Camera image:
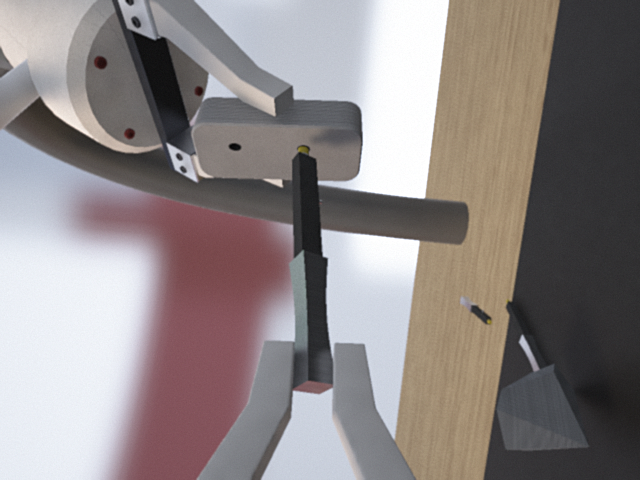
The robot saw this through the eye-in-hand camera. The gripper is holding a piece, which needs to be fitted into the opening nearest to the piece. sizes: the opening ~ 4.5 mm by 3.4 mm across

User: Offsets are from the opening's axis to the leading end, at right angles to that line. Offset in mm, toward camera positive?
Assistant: 3.1 mm
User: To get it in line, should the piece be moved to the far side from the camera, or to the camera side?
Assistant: To the far side from the camera, 3.1 mm.
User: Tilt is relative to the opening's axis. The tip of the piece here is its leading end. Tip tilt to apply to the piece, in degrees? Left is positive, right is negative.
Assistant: -4.9°
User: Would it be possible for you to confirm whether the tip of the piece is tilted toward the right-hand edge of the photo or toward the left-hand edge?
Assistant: It is tilted toward the left-hand edge.
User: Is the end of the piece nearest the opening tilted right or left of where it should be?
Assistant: left
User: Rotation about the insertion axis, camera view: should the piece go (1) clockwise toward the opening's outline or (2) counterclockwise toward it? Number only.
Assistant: 2
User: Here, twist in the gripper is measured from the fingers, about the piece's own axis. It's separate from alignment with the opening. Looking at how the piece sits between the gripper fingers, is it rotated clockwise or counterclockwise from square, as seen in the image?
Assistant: Clockwise
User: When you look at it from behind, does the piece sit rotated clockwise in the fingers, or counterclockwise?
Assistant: clockwise
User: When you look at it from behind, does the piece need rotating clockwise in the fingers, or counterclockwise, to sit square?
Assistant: counterclockwise
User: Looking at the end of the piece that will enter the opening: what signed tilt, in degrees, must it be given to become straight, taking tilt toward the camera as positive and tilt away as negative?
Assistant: -3.0°
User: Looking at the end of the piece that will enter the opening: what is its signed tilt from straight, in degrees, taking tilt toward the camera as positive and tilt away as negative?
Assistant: 3.0°
